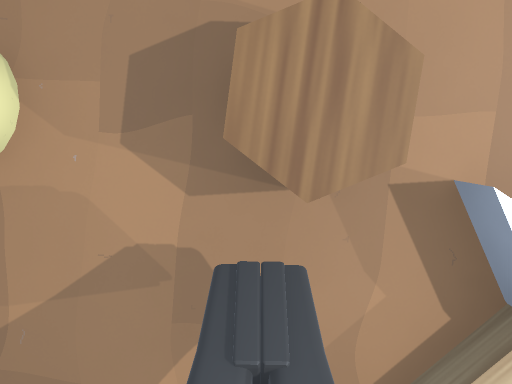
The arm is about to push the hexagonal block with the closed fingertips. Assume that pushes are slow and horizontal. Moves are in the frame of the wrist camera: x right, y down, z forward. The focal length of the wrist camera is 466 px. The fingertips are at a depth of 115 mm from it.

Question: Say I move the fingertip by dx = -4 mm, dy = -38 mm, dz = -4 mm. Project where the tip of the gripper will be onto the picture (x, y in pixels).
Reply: (243, 139)

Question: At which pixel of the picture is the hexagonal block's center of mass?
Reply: (313, 103)

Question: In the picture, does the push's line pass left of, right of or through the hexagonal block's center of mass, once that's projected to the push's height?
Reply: Left of it

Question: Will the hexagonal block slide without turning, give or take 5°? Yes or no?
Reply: No
